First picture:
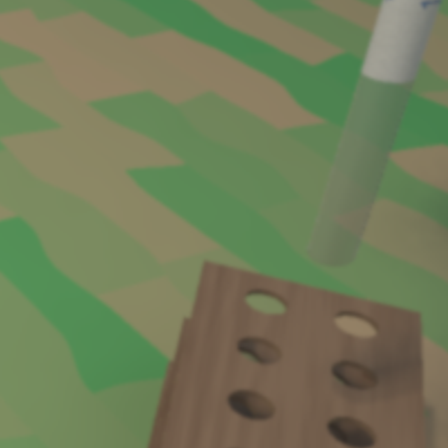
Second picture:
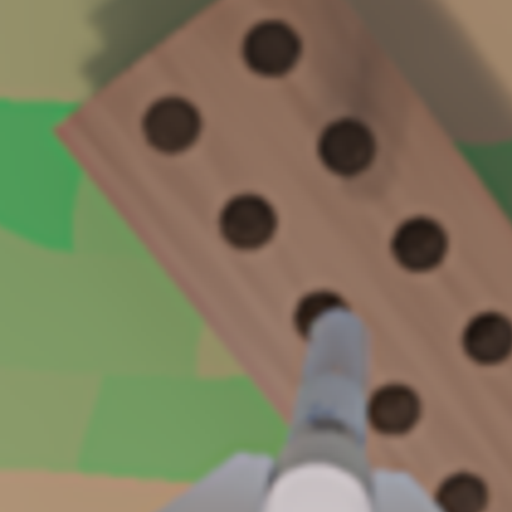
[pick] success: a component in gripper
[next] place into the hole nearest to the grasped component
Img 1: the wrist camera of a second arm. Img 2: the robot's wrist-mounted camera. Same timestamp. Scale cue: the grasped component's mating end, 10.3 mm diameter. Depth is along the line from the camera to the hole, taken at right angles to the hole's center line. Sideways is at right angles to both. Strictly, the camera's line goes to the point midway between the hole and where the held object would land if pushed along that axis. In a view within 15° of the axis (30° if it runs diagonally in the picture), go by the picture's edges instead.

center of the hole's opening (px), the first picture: (251, 404)
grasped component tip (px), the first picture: (330, 256)
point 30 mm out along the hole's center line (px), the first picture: (291, 313)
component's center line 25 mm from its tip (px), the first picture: (361, 157)
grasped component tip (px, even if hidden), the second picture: (339, 338)
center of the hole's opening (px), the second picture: (322, 317)
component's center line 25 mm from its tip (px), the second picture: (334, 374)
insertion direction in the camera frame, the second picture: [-0.08, -0.29, 0.95]
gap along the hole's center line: 44.4 mm
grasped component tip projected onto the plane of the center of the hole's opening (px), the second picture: (322, 287)
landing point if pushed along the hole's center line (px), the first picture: (267, 397)
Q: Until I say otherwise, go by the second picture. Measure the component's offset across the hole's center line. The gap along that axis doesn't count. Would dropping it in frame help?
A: Yes
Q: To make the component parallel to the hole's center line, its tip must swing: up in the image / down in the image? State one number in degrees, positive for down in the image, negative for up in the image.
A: -0.1
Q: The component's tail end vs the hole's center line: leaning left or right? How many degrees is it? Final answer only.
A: 6.1 deg left
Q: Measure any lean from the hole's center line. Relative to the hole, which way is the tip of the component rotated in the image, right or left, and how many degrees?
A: Right, 6.1 degrees
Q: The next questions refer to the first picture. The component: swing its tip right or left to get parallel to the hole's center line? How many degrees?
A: 5.3 deg left
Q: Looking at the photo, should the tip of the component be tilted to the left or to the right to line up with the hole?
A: To the left.
